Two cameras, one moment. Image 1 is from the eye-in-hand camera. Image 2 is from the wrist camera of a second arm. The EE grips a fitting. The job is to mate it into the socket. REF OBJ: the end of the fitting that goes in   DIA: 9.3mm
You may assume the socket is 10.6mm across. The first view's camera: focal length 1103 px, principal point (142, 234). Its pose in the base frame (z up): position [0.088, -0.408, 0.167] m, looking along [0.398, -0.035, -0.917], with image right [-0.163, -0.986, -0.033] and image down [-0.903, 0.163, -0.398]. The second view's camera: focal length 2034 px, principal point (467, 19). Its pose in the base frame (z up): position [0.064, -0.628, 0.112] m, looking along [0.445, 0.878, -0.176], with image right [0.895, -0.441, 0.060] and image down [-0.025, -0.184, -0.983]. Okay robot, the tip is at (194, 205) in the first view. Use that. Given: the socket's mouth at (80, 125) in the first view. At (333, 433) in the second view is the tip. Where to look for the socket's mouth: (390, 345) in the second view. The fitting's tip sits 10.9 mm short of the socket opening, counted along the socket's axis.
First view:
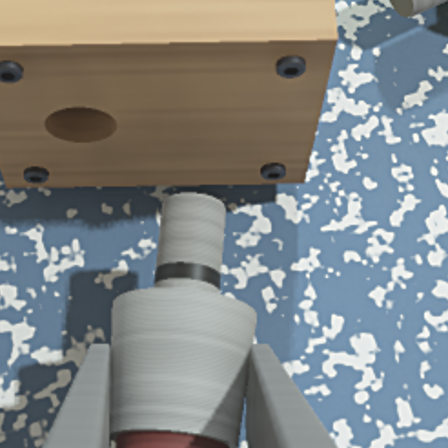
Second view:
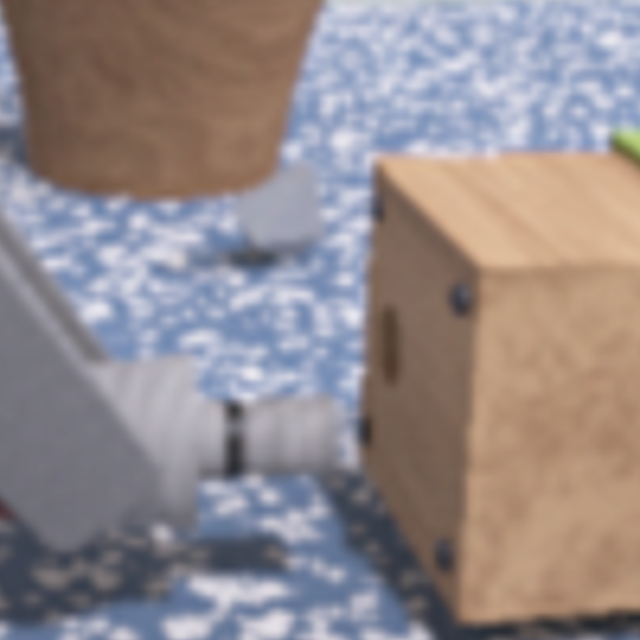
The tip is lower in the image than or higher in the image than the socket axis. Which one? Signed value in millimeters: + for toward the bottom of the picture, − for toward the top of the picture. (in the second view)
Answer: 10.3

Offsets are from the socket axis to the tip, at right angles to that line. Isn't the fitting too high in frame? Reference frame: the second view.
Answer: No

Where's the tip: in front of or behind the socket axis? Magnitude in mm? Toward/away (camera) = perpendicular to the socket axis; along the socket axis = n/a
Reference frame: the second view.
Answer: 13.5 mm in front

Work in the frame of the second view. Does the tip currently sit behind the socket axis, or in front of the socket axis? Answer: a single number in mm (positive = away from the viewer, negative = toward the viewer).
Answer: -13.5

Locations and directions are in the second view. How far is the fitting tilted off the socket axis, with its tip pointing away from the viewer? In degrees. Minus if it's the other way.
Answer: -6

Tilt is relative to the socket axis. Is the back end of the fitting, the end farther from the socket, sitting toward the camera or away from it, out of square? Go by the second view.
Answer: Away from it

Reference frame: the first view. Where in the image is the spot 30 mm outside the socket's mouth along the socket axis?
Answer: (75, 321)

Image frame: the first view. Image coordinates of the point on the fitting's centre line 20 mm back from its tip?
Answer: (182, 338)

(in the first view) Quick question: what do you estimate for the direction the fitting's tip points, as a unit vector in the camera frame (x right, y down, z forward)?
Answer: [0.10, -0.93, 0.36]

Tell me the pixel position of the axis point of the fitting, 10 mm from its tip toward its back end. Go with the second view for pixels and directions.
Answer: (247, 438)

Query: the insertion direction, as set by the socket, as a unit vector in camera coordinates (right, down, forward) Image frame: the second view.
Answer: [0.96, 0.01, 0.29]

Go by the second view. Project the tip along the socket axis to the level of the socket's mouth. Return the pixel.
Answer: (423, 428)

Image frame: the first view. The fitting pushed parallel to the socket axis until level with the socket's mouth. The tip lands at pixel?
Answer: (192, 138)

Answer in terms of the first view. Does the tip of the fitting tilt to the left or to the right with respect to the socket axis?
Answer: Right

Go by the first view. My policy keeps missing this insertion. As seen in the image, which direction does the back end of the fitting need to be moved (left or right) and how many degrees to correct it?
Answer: Right, 6 degrees
